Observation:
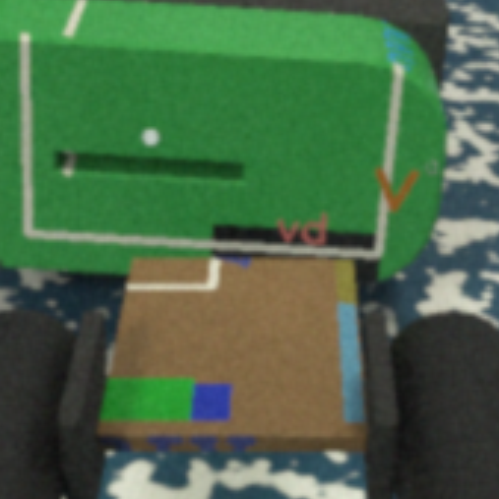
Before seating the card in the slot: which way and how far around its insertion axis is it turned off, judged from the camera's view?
counterclockwise 4°

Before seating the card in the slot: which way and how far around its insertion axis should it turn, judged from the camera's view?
clockwise 4°

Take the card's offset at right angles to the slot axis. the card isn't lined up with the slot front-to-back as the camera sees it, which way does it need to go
back, away from the camera

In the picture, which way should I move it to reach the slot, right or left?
left

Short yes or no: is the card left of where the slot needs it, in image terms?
No

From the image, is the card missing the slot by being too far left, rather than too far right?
No
